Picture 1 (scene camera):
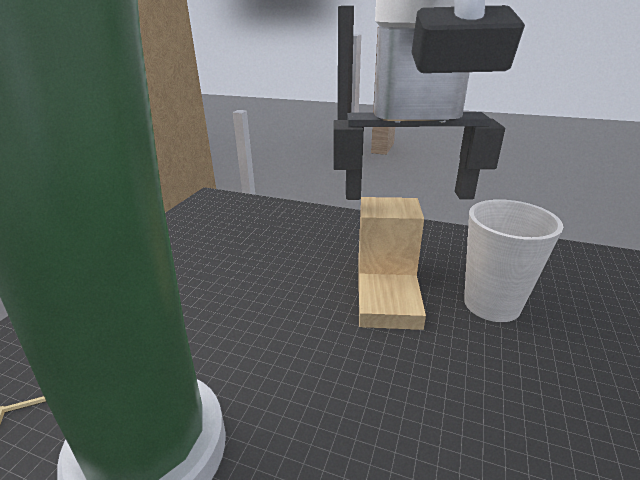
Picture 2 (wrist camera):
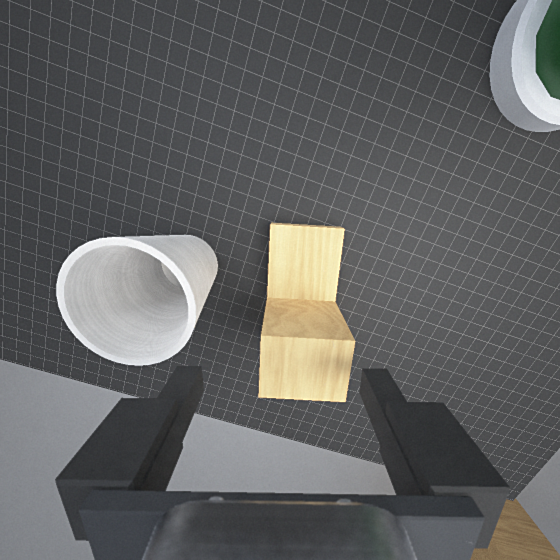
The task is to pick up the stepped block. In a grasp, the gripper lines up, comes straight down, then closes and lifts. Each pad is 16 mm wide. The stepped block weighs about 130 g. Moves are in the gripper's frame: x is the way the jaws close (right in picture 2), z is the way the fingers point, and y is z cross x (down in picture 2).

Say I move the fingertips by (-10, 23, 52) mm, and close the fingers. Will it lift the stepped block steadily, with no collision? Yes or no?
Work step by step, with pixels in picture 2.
Open fingertips: (212, 357) and (323, 358)
Their height above the table: 35 mm
Way in: a finger hits the stepped block at (347, 387).
Answer: No
